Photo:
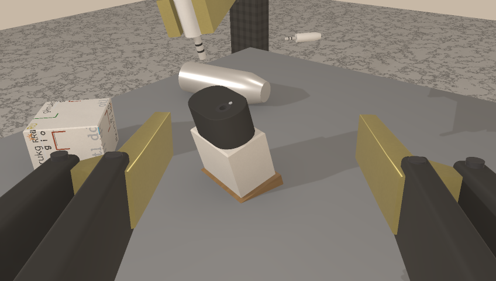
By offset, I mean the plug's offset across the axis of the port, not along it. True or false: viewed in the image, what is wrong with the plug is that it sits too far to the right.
False
